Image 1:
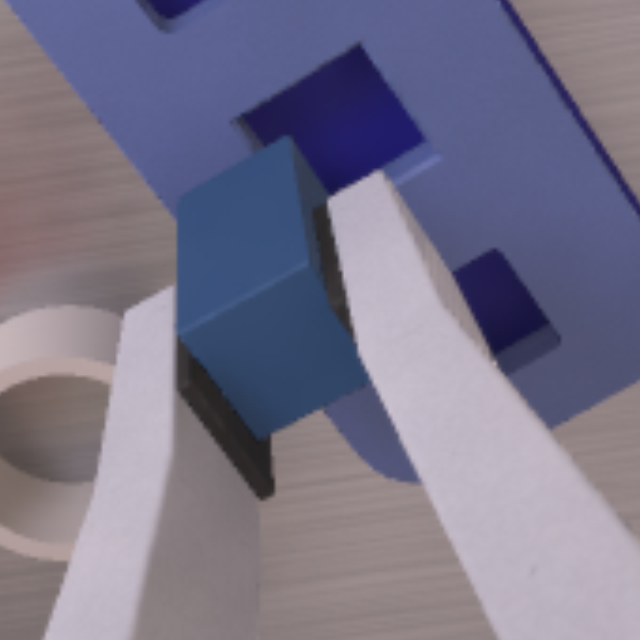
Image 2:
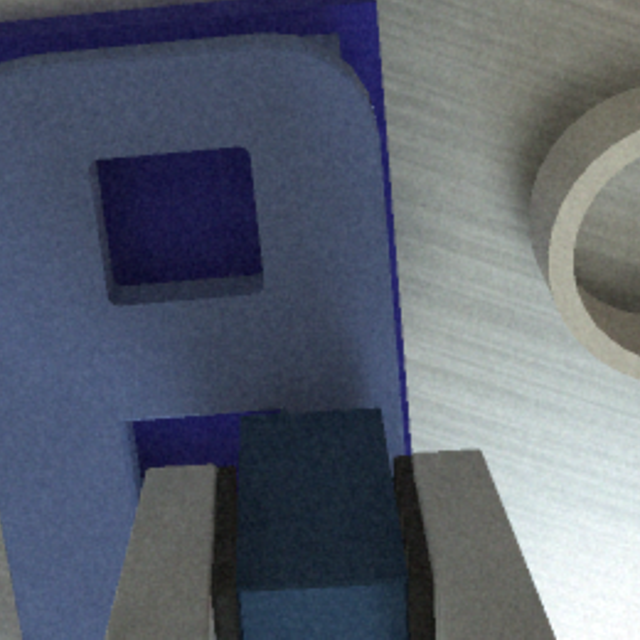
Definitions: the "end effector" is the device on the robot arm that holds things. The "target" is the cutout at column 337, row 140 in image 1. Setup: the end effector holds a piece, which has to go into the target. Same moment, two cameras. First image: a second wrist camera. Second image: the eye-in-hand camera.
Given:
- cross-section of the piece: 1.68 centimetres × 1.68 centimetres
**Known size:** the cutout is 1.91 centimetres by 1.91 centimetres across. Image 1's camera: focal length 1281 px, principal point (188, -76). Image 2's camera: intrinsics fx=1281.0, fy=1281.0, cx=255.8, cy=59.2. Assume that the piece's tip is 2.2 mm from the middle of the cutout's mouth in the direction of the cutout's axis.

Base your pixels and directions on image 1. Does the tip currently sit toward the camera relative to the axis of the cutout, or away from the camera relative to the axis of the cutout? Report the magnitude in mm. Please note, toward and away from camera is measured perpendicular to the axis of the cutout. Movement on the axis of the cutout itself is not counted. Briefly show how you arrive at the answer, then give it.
Image 1: tip at (266, 213), cutout at (337, 140)
Image 2: tip at (314, 470), cutout at (211, 485)
Let g be the gap along the axis, d the offset away from image 1's camera, and s the offset to the right in image 1
s ≈ -11.0 mm
In image 1 it looks 6.8 mm out along the axis: 0.46 g + 0.88 d + 0.06 s = 6.8
In image 2 it looks -2.7 mm out along the axis: 0.57 g - 0.8 d - 0.17 s = -2.7
Solving: g = 2.2 mm, d = 7.3 mm
Answer: 7.3 mm away
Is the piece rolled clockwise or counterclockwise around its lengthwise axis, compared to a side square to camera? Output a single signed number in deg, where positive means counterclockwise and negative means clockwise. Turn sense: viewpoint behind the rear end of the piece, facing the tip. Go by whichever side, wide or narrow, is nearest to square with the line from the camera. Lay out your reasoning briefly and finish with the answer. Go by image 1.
Across its tip, its midline runs from (212, 243) to (321, 182)
Square to the camera, that would run from (202, 220) to (330, 206)
So it's rolled about 26° counterclockwise
Answer: 26
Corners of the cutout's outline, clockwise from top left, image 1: (236, 123), (360, 45), (437, 156), (315, 230)
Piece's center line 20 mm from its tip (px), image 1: (276, 300)
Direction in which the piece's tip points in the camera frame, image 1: [0.00, -0.29, 0.96]
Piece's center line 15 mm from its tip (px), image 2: (319, 552)
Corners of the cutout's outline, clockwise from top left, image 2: (125, 424), (280, 411), (295, 545), (144, 556)
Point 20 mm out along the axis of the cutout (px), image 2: (202, 596)
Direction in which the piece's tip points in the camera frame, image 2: [0.00, -0.30, 0.96]
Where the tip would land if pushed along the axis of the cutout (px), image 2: (313, 459)
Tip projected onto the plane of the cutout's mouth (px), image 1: (265, 204)
